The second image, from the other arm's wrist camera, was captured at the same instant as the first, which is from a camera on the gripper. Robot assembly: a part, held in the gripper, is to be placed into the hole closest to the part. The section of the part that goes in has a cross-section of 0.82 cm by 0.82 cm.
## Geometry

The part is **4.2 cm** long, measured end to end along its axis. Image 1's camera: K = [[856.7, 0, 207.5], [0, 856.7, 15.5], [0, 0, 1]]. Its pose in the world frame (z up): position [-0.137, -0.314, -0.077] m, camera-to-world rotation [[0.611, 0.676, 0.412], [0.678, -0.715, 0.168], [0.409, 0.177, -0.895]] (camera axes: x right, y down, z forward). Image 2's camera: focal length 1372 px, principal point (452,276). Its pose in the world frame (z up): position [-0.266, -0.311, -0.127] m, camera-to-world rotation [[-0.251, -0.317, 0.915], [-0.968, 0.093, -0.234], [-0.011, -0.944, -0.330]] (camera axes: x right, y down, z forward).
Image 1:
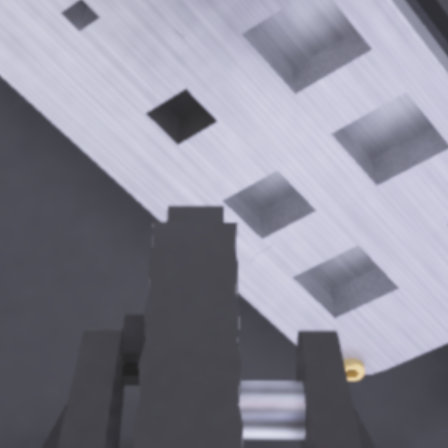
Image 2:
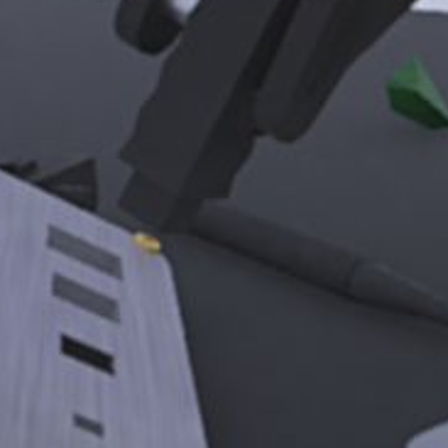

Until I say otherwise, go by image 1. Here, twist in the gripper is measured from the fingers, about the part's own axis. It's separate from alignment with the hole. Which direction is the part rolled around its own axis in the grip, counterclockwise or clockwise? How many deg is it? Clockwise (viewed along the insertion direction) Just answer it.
0°
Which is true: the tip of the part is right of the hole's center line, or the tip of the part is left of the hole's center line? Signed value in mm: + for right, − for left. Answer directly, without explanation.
3.1
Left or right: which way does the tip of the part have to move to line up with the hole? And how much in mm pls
3.1 mm left
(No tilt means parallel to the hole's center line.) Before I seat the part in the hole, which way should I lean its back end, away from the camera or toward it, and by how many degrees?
Away from the camera, by 3 degrees.
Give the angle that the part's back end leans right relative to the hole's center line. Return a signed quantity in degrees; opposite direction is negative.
0
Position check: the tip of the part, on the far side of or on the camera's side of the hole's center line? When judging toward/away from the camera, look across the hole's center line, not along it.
Far side
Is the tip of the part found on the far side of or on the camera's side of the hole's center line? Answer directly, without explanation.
Far side
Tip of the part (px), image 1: (196,225)
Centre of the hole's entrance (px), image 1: (181,117)
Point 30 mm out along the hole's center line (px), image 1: (172,253)
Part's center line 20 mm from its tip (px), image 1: (192,335)
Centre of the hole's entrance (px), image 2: (87,354)
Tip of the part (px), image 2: (151,220)
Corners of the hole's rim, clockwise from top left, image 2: (60,332), (113,355), (115,377), (59,353)
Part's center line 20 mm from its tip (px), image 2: (212,103)
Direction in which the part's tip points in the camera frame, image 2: [-0.49, 0.85, 0.20]
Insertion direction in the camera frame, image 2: [-0.51, 0.85, 0.15]
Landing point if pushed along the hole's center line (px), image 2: (83,342)
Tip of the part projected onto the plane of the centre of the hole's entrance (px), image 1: (199,131)
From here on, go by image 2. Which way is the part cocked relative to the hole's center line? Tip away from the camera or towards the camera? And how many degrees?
2° away
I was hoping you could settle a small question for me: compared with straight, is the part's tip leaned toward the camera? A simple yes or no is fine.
No
